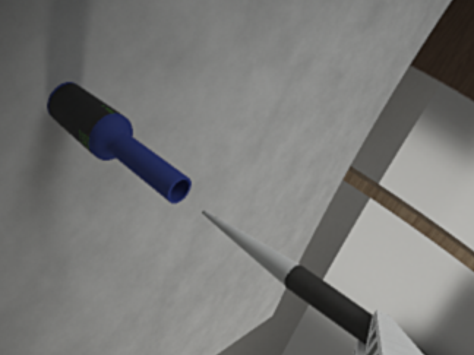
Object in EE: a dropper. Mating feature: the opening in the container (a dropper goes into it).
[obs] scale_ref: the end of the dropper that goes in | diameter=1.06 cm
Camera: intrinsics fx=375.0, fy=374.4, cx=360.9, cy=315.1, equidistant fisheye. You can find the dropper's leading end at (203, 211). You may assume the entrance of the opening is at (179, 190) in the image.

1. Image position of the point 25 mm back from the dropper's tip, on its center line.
(241, 238)

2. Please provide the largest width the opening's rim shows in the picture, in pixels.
25

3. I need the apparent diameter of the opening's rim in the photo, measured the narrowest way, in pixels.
15

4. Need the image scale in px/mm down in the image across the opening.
2.2

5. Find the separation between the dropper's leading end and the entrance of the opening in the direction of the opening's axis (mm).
13.7

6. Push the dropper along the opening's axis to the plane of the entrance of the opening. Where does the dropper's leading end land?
(185, 197)

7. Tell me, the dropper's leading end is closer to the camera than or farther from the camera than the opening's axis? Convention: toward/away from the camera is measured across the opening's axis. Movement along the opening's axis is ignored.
Farther

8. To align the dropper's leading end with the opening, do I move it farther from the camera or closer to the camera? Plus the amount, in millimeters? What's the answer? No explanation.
7.0 mm closer

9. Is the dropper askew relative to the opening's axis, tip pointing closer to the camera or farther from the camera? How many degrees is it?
2° farther

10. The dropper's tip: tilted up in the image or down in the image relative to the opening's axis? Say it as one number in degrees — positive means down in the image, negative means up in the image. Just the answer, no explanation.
2
